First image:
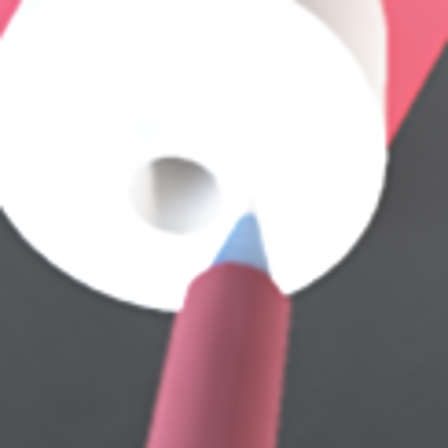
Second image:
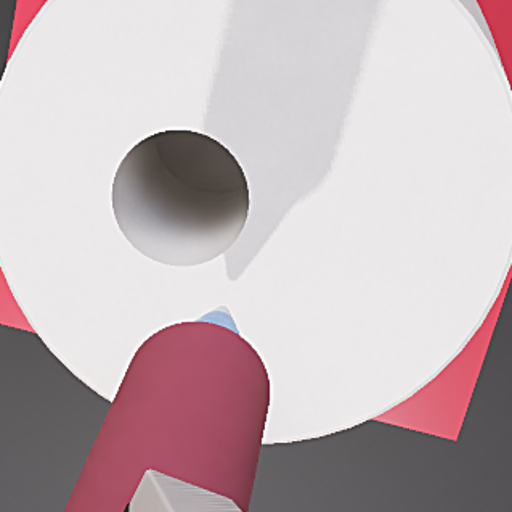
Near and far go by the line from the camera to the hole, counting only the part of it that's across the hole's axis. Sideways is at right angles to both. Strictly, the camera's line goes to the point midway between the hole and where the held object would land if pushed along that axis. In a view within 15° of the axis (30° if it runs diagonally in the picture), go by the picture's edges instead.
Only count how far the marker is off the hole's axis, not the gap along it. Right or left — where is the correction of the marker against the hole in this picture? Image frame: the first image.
Left
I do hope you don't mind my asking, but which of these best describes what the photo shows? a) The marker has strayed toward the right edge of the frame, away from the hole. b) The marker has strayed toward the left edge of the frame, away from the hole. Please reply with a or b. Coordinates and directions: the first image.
a
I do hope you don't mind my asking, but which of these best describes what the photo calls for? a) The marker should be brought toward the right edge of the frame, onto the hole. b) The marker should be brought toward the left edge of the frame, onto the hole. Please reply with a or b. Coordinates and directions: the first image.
b
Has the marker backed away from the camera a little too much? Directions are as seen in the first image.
No
